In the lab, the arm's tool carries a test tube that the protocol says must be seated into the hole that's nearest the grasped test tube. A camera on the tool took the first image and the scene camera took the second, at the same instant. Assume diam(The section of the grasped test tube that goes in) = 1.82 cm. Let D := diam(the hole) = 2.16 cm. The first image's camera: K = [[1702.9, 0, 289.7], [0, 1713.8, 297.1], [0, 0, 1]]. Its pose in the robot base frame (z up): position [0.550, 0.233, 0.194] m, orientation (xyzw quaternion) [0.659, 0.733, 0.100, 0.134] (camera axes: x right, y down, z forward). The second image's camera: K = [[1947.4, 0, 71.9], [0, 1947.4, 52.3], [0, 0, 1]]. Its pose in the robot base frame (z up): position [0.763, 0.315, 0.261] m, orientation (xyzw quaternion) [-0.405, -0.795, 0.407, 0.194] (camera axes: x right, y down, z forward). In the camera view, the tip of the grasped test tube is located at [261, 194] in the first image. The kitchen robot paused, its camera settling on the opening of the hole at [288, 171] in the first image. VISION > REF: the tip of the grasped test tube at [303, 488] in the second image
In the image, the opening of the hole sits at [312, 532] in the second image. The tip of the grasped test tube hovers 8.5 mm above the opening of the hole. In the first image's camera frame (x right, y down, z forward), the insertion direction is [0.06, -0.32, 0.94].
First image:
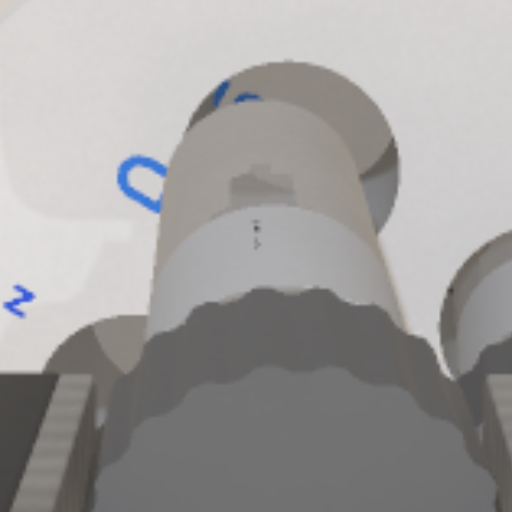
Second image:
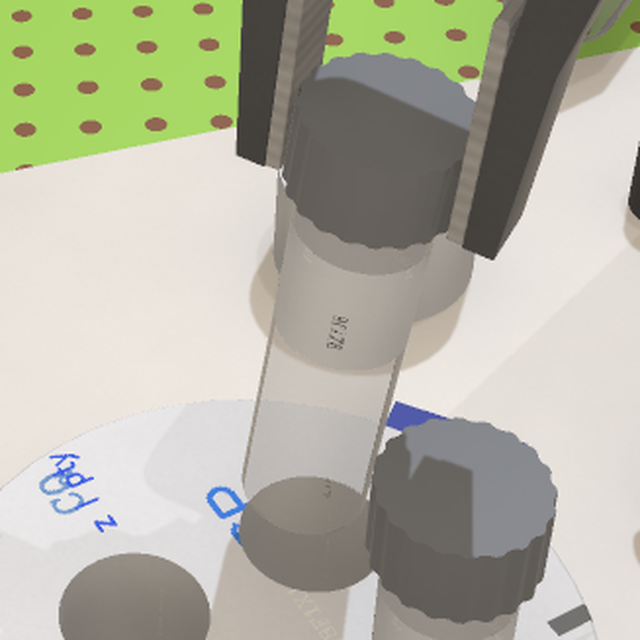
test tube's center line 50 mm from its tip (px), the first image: [279, 401]
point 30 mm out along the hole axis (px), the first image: [264, 267]
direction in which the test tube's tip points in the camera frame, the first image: [-0.04, -0.32, 0.95]
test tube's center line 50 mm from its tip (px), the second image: [358, 244]
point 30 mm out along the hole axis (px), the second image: [323, 389]
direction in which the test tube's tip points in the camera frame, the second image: [-0.07, 0.77, 0.63]
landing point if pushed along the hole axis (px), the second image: [300, 527]
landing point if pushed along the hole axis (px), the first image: [268, 170]
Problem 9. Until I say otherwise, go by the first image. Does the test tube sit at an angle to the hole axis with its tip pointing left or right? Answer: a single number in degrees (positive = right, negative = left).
-6
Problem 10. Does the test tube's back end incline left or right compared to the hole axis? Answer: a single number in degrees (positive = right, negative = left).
6
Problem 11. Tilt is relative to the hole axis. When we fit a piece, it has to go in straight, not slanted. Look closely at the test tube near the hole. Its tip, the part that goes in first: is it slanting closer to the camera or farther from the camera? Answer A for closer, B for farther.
B
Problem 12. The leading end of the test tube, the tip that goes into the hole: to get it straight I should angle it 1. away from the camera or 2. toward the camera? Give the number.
2
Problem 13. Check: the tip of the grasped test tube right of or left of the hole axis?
left
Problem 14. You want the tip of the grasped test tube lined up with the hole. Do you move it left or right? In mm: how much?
right, 2 mm
